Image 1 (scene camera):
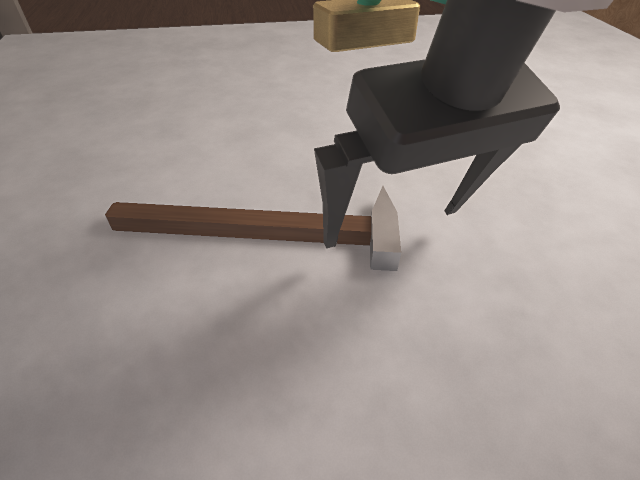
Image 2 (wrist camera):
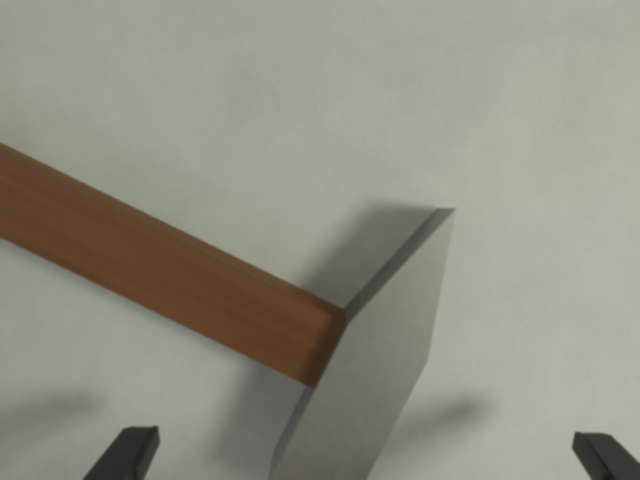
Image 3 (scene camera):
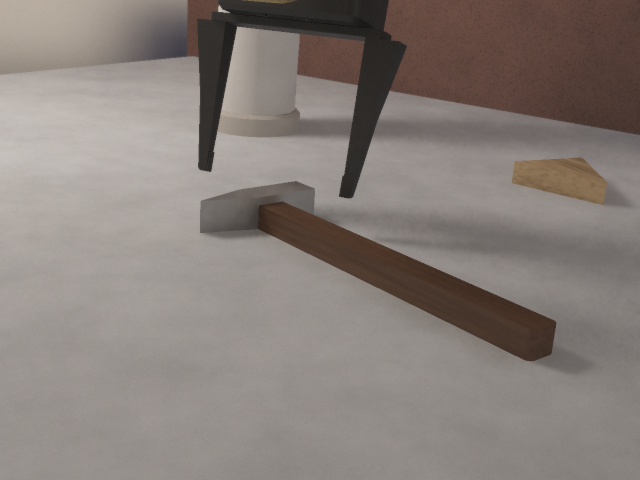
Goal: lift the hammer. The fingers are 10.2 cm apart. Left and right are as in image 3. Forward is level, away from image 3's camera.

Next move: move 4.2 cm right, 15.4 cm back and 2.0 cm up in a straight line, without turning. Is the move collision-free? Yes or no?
Yes
